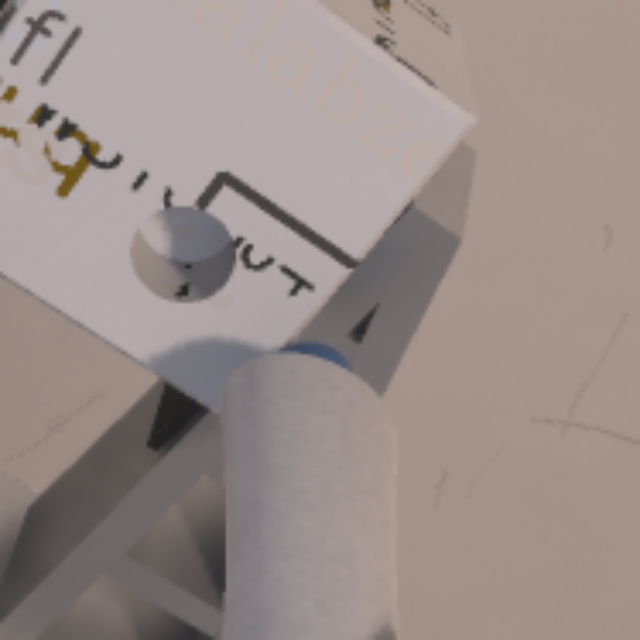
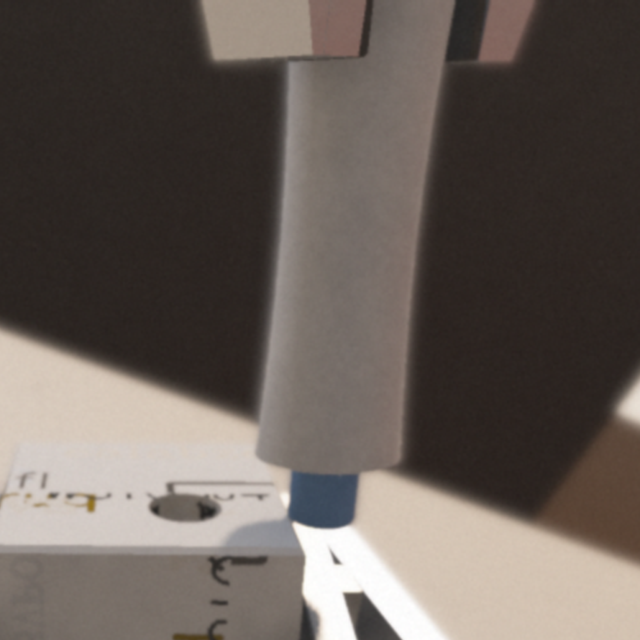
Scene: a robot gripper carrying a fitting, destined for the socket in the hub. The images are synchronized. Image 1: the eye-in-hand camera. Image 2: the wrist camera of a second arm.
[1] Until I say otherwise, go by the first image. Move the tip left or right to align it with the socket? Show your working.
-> Tip at [308, 379], socket at [183, 255]
Gap along the axis ≈ 0.2 mm
Pushed straight in, it lands at [308, 378]
Its miss has a component of 129.7 px right
Scale that way ≈ 15.3 px/mm
Offset = 129.7 / 15.3 = 8.5 mm
Answer: left
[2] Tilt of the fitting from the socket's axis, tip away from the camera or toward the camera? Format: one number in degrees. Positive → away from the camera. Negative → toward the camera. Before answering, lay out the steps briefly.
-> Tip at [308, 379]
20 mm back along its center line: [311, 550]
If it were straight, that would be at [311, 553]
The difference has a component of 2.7 px toward the camera
At about 14.16 px/mm, that's 2.7 / 14.16 = 0.2 mm
Its back end leans asin(0.2 / 20) = 1° that way, so its tip points away from the camera
Answer: 1
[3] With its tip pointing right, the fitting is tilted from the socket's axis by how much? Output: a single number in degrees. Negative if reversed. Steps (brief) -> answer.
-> Tip at [308, 379]
20 mm back along its center line: [311, 550]
If it were straight, that would be at [311, 553]
The difference has a component of 0.0 px right
At about 17.19 px/mm, that's 0.0 / 17.19 = 0.0 mm
Its back end leans asin(0.0 / 20) = 0° that way
Answer: 0
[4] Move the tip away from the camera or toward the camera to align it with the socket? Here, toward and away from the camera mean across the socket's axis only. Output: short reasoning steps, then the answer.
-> The first image: tip at [308, 379], socket at [183, 255]
The second image: tip at [320, 517], socket at [184, 507]
Let g be the gap along the axis, d the offset away from the first image's camera, and s the offset to the right in the first image
s ≈ 8.5 mm
In the first image it looks 7.2 mm out along the axis: 0.45 g + 0.89 d - 0.07 s = 7.2
In the second image it looks -0.4 mm out along the axis: 0.92 g - 0.31 d + 0.25 s = -0.4
Solving: g = 0.2 mm, d = 8.7 mm
Answer: toward
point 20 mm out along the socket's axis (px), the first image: [167, 418]
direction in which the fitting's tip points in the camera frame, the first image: [0.02, -0.59, 0.81]
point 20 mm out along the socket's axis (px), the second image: [193, 286]
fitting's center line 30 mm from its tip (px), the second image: [355, 156]
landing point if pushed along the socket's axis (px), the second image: [320, 519]
